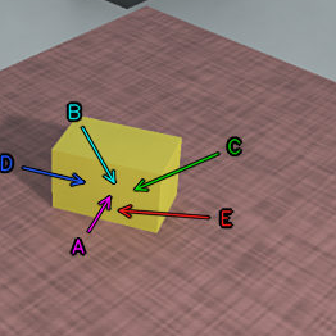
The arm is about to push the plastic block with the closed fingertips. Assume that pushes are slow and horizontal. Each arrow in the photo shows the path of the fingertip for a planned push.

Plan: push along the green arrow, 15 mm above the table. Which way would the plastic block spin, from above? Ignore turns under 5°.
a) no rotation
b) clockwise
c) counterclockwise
b
